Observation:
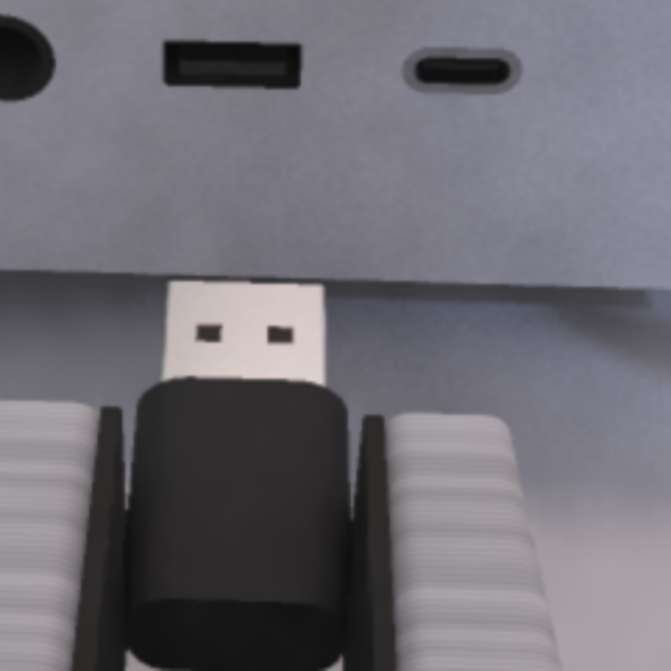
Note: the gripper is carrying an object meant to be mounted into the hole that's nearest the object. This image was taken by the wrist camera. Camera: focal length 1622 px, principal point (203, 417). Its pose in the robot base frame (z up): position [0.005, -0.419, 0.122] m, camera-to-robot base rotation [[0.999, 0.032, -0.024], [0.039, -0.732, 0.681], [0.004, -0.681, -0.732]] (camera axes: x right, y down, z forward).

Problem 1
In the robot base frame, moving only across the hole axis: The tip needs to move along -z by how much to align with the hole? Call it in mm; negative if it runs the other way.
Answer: -1.2
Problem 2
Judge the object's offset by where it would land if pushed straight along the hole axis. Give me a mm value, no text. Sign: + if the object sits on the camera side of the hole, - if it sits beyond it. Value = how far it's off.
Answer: -1.2
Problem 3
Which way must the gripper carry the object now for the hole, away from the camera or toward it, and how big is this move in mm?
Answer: Toward the camera, 1.2 mm.
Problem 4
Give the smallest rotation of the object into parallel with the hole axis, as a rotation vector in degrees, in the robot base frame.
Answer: [-1, 0, 0]
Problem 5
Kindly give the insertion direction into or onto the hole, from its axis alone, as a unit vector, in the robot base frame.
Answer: [0.00, 1.00, 0.00]
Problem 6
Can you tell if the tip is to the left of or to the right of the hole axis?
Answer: Right
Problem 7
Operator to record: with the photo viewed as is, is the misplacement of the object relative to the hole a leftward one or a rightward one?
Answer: Rightward
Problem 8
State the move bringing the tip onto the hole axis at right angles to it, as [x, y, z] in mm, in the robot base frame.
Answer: [-1.8, 0.0, 1.2]
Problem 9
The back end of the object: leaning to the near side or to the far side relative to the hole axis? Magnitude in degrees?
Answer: Far side, 1 degree
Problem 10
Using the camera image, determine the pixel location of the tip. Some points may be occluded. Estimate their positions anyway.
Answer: (245, 302)
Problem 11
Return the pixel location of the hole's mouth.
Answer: (232, 64)
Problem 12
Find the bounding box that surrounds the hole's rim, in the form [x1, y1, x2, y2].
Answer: [162, 39, 302, 89]
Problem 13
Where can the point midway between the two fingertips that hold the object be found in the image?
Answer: (239, 515)
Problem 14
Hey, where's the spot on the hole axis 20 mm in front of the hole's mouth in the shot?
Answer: (225, 209)
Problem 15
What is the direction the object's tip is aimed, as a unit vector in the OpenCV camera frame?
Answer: [0.04, -0.75, 0.66]
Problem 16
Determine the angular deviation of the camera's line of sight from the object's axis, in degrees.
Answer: 44 degrees
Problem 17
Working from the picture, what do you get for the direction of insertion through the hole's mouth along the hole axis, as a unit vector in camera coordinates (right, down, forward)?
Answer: [0.04, -0.73, 0.68]
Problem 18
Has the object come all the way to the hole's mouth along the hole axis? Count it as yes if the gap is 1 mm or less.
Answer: No
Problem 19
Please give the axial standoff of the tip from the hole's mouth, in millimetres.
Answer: 29.6 mm
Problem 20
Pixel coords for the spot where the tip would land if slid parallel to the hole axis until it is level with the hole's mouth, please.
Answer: (252, 76)
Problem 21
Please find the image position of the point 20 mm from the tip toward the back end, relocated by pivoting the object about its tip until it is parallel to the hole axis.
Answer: (239, 500)
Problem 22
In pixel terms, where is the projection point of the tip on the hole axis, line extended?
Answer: (221, 289)
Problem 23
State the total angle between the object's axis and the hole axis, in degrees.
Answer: 1 degree
